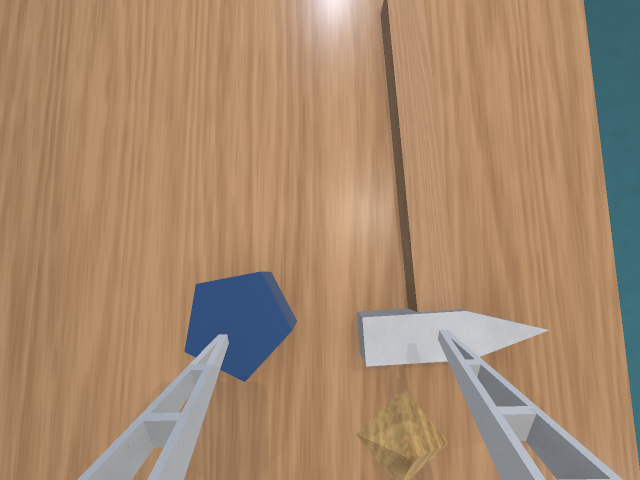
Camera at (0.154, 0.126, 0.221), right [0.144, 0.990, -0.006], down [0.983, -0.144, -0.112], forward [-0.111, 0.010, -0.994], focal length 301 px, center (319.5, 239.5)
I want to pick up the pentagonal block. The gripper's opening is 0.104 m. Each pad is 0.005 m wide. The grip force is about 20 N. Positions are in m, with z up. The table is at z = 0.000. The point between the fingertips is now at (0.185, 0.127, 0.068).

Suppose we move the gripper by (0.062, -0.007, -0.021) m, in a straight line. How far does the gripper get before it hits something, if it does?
All the way

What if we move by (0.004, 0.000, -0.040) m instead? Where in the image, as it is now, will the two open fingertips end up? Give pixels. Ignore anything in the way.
(248, 330) and (414, 327)

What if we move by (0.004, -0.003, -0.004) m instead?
(225, 345) and (430, 341)
